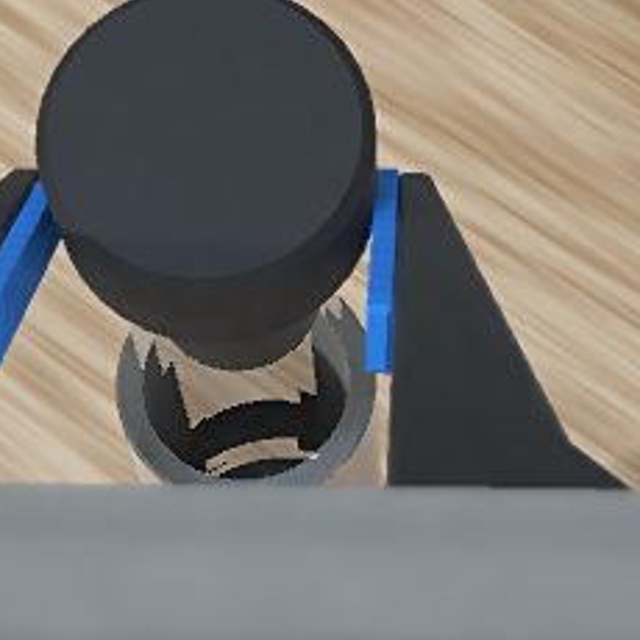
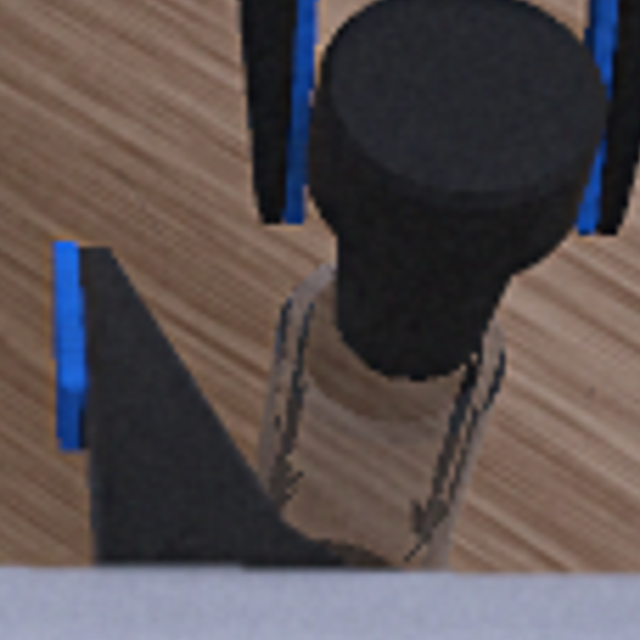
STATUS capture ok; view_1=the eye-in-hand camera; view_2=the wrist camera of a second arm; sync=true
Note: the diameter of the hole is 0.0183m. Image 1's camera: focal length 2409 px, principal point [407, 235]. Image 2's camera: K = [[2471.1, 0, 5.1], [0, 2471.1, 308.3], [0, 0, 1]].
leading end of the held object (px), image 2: [409, 318]
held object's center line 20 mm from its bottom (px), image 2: [438, 192]
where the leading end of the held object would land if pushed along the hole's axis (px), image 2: [394, 378]
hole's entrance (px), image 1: [245, 380]

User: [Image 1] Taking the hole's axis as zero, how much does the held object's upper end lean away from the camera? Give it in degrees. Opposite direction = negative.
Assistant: -2

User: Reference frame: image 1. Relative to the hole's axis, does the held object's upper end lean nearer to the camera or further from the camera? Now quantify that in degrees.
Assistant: 2° nearer
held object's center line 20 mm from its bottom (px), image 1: [220, 205]
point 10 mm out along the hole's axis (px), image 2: [404, 290]
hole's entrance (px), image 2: [391, 343]
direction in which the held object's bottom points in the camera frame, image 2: [0.00, 0.56, 0.83]
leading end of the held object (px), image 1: [237, 290]

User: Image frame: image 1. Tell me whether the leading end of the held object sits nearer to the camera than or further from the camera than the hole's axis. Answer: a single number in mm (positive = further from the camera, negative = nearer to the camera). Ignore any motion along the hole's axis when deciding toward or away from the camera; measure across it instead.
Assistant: 4
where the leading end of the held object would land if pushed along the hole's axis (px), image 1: [246, 337]
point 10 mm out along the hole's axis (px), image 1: [238, 342]
